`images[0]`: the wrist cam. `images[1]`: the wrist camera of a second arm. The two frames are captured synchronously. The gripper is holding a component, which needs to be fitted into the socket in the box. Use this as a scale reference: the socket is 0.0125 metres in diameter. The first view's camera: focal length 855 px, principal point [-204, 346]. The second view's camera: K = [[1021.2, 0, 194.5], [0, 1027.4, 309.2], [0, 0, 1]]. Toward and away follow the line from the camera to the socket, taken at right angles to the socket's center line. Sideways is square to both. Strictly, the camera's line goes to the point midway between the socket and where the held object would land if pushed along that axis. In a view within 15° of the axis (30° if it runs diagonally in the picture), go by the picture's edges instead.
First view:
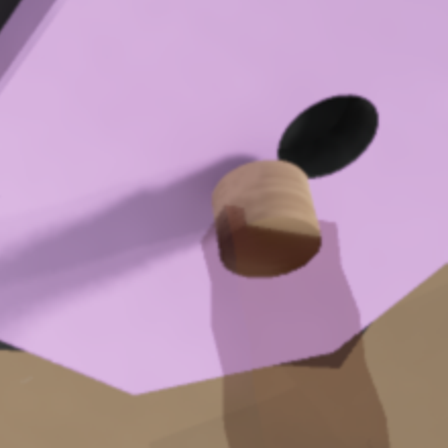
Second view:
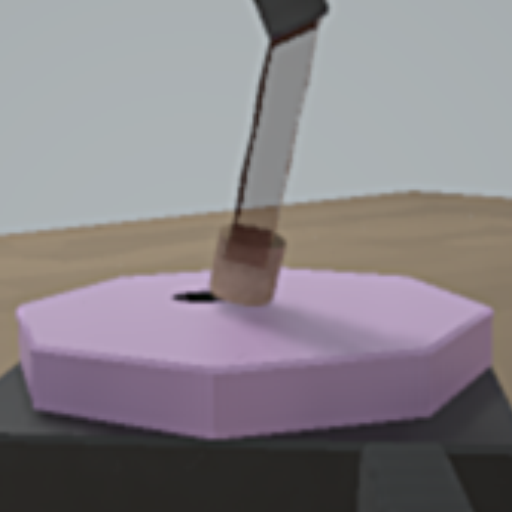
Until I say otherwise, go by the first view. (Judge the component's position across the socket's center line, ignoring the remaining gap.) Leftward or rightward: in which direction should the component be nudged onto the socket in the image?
Rightward
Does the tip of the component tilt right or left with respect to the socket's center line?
Right
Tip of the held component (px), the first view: [258, 190]
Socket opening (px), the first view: [327, 138]
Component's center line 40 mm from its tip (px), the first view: [304, 435]
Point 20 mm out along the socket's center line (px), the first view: [403, 220]
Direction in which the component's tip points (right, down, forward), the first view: [0.17, -0.81, 0.56]
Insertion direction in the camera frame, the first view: [0.00, -0.67, 0.74]
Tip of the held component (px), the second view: [241, 293]
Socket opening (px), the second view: [205, 296]
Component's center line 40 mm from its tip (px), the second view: [286, 74]
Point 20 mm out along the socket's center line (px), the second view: [202, 190]
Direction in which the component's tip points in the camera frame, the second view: [-0.17, 0.91, 0.38]
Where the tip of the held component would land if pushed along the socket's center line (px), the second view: [241, 304]
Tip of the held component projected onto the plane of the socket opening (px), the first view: [253, 183]
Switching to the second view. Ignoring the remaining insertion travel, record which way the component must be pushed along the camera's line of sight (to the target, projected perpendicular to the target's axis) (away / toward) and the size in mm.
Away, 8.1 mm
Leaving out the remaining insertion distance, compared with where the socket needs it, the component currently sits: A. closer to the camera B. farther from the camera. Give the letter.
A
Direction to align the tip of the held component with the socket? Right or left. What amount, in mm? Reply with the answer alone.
Left, 6.7 mm
